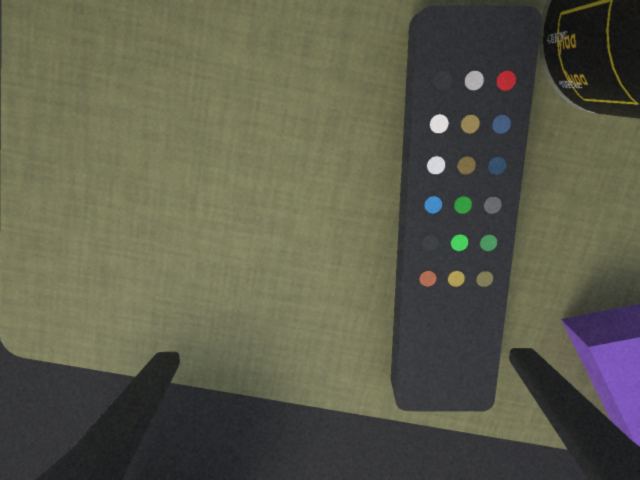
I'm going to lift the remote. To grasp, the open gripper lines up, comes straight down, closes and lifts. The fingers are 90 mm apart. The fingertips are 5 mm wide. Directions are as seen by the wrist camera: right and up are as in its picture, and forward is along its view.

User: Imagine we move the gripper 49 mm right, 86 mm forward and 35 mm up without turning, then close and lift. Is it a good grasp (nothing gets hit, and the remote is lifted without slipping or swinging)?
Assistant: Yes
